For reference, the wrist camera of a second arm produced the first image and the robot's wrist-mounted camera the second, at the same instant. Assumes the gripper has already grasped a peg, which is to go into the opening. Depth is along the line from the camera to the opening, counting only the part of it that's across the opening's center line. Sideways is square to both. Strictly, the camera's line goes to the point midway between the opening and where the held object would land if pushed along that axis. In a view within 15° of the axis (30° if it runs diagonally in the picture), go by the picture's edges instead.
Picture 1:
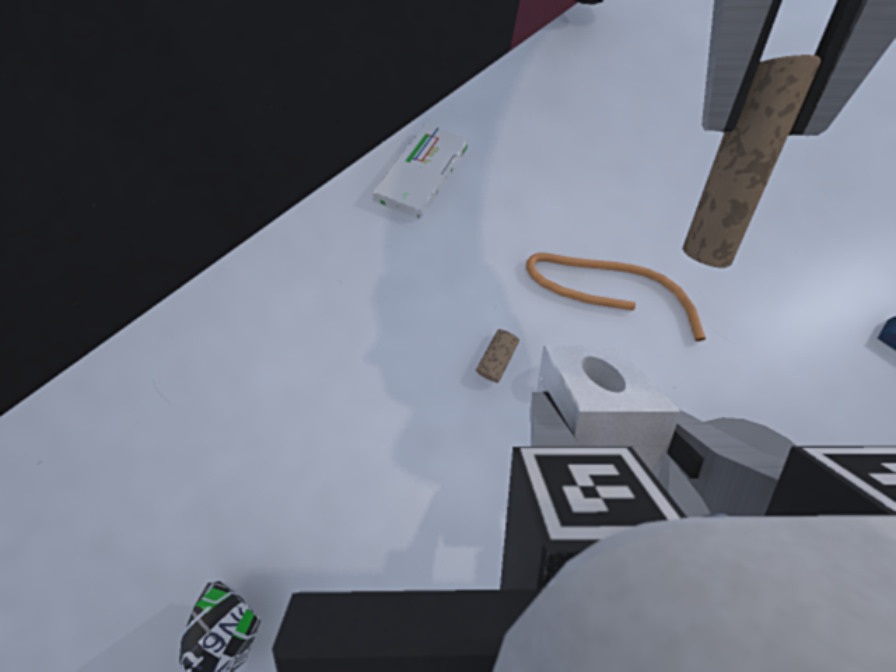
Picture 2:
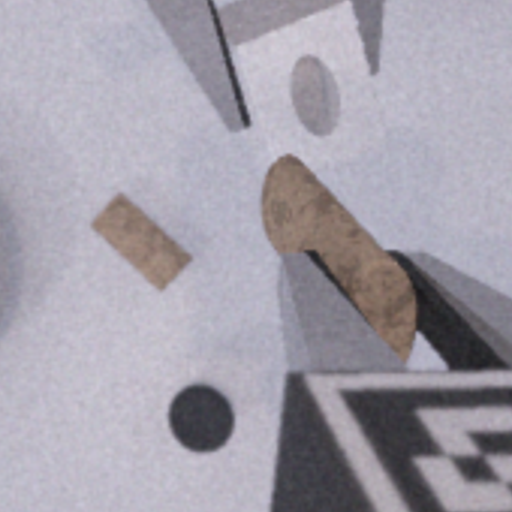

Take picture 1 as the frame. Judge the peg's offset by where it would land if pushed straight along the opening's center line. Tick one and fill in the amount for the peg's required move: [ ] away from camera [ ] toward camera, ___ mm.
Toward camera, 9.3 mm
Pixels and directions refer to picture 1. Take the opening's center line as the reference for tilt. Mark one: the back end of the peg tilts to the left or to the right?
right
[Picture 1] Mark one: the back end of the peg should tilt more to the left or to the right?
left
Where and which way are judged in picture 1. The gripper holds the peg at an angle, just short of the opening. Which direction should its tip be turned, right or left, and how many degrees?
Right, 3.7 degrees
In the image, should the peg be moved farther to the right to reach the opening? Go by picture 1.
No
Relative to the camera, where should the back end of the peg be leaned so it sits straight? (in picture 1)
Away from the camera
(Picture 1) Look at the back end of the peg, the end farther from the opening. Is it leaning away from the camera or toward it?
Toward it
